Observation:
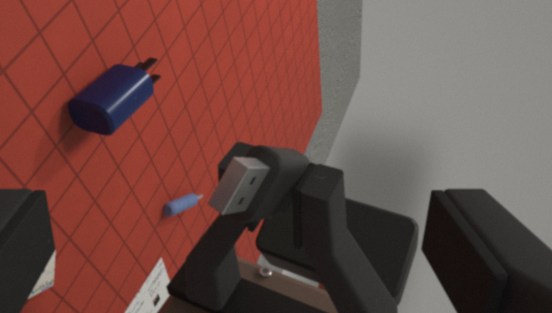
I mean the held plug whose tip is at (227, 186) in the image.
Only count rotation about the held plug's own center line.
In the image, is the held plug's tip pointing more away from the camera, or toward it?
Toward
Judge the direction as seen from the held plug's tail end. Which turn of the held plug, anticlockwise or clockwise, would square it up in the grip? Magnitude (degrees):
Clockwise, 17°
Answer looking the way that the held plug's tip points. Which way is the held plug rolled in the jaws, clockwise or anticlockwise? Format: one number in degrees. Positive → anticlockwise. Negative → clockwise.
17
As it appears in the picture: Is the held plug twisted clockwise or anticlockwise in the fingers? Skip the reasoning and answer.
Clockwise
